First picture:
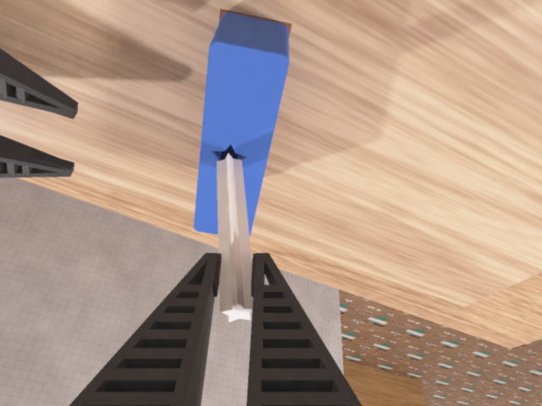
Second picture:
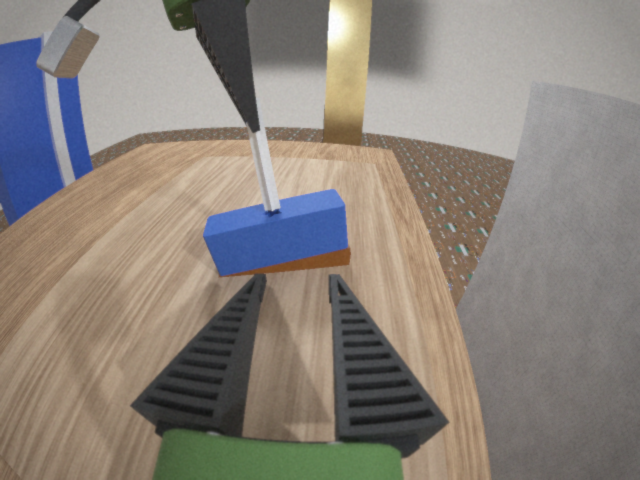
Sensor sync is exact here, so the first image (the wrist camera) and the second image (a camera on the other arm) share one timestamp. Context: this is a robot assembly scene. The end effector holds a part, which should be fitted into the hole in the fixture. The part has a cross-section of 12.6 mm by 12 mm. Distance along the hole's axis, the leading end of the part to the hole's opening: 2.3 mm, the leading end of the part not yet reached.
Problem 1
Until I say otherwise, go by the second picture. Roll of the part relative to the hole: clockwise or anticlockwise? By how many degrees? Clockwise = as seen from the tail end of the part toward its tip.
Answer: Anticlockwise, 11°
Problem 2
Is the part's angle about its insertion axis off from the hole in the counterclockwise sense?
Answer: Yes.
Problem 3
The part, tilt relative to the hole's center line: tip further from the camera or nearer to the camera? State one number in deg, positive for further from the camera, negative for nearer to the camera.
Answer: -8
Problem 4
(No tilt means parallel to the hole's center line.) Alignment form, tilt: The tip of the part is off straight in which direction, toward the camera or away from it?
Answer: The tip is off straight by 8° toward the camera.
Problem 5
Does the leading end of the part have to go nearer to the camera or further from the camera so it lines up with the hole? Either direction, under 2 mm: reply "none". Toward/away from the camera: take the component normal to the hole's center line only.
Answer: none
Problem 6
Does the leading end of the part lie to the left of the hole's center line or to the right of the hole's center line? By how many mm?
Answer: Right, 1.2 mm
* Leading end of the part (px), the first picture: (229, 163)
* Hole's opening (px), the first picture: (228, 158)
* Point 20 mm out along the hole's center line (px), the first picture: (224, 183)
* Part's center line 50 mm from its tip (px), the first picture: (233, 236)
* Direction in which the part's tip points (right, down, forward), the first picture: [-0.11, -0.68, 0.73]
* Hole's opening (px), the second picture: (272, 211)
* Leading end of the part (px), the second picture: (273, 208)
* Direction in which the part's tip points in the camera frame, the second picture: [0.14, 0.88, 0.46]
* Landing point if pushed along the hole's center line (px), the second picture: (273, 211)
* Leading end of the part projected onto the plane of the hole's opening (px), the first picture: (229, 160)
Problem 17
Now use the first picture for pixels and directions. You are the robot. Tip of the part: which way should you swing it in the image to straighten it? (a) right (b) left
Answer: a
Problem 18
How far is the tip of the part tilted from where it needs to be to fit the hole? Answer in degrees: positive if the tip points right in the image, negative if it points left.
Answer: -8°
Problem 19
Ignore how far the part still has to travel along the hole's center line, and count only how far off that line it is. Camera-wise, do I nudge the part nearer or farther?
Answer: nearer
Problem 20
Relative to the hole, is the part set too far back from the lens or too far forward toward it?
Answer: Too far back from the lens, 1.2 mm.
